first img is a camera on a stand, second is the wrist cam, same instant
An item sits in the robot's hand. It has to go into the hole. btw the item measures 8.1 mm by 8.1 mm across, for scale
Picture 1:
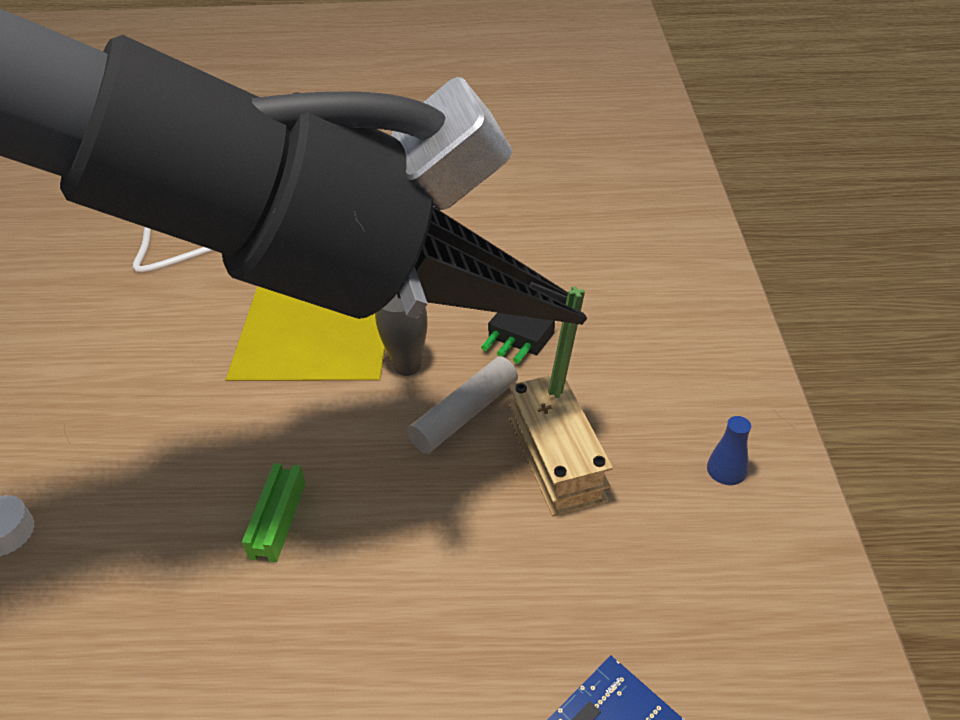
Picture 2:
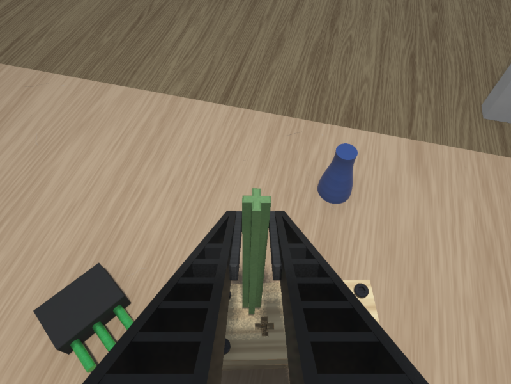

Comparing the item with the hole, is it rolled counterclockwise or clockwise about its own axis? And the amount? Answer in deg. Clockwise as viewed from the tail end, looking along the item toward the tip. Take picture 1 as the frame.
Clockwise, 2 degrees

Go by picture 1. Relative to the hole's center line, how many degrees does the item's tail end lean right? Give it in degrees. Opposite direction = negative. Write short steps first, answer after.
Tip at (555, 393)
50 mm back along its center line: (569, 328)
If it were straight, that would be at (558, 327)
The difference has a component of 10.7 px right
At about 1.9 px/mm, that's 10.7 / 1.9 = 5.6 mm
Its tail end leans asin(5.6 / 50) = 6° that way, so its tip points left
Answer: 6

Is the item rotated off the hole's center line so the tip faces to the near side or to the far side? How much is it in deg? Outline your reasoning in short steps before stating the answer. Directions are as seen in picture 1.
Tip at (555, 393)
50 mm back along its center line: (569, 328)
If it were straight, that would be at (558, 327)
The difference has a component of 0.8 px to the far side
At about 1.26 px/mm, that's 0.8 / 1.26 = 0.6 mm
Its tail end leans asin(0.6 / 50) = 1° that way, so its tip points to the near side
Answer: Near side, 1 degree

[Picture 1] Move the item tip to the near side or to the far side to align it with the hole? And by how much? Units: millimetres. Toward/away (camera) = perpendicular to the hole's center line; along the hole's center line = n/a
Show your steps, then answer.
Picture 1: tip at (555, 393), hole at (544, 408)
Picture 2: tip at (251, 305), hole at (264, 326)
Let g be the gap along the axis, d the offset away from picture 1's camera, and s the offset to the right in picture 1
s ≈ 5.5 mm
In picture 1 it looks 8.7 mm out along the axis: 0.68 g + 0.73 d - 0.01 s = 8.7
In picture 2 it looks -6.6 mm across the axis (right is positive): -0.97 d + 0.24 s = -6.6
Solving: g = 4.1 mm, d = 8.2 mm
Answer: Near side, 8.2 mm
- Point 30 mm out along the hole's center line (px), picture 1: (546, 370)
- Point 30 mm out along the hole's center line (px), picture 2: (266, 306)
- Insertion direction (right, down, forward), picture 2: [0.00, 0.56, 0.83]
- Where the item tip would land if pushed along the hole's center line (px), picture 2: (251, 307)
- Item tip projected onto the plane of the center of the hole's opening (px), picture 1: (554, 398)
